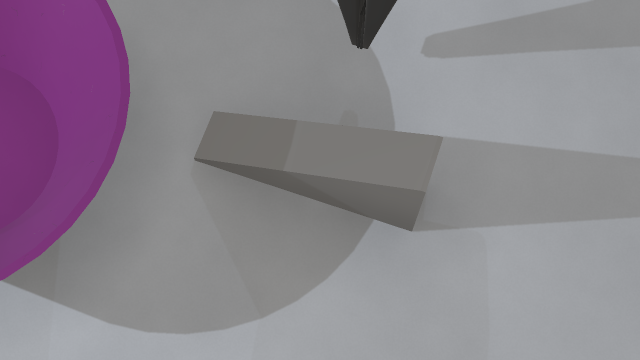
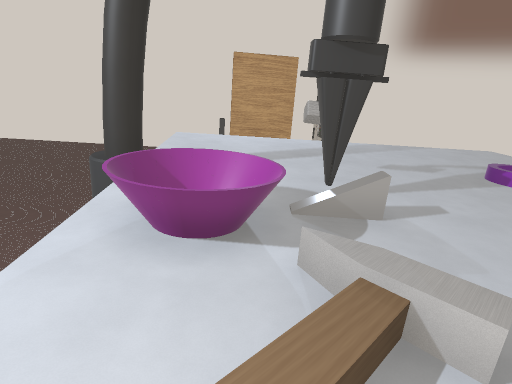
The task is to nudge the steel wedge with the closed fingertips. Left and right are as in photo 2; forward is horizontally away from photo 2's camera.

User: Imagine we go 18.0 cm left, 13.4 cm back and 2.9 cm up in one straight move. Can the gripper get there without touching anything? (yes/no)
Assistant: no
